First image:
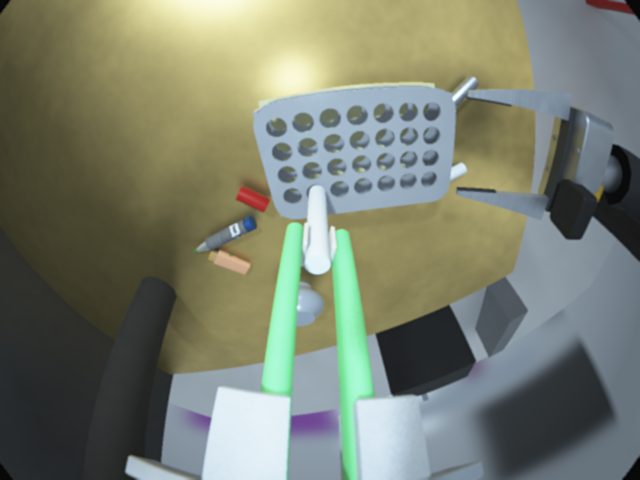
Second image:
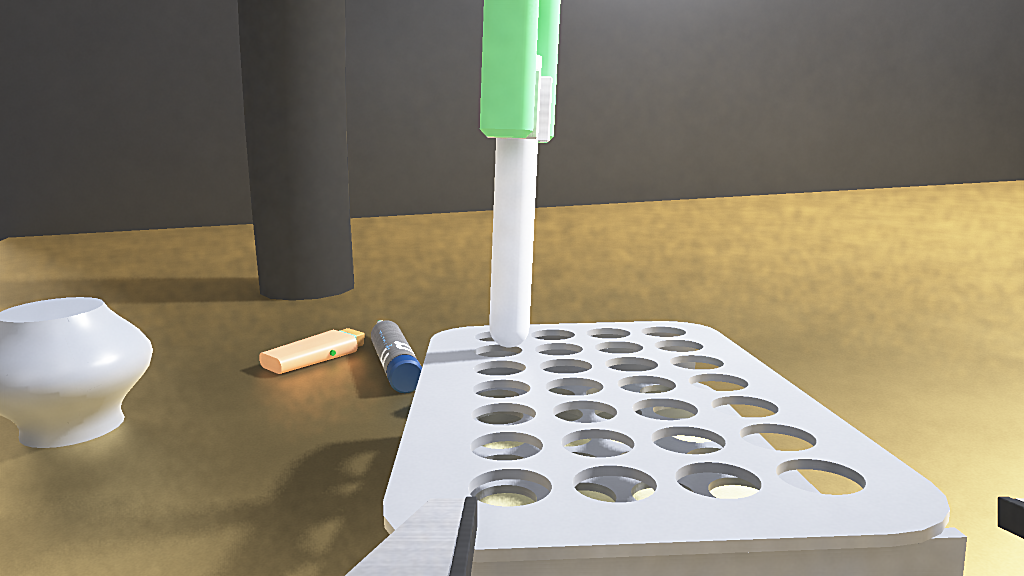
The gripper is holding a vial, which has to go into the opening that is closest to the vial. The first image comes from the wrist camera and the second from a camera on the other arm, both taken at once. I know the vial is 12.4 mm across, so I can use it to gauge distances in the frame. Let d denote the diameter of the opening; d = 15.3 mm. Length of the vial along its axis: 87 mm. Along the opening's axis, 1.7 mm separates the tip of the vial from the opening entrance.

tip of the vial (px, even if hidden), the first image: (317, 190)
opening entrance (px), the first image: (315, 192)
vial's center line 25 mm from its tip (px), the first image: (317, 204)
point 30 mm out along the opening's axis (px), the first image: (316, 213)
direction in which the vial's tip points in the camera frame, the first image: [0.00, -0.58, 0.81]
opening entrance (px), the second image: (498, 350)
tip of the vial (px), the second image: (508, 346)
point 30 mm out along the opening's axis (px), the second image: (496, 256)
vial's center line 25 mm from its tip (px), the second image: (511, 267)
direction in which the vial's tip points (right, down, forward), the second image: [-0.04, 0.99, 0.17]
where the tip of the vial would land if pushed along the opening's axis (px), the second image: (508, 351)
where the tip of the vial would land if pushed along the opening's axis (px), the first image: (317, 189)
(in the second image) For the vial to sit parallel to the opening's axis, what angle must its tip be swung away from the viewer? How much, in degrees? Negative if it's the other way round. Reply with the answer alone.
1
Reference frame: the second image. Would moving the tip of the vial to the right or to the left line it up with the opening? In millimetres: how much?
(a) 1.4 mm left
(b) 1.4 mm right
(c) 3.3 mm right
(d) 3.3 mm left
d
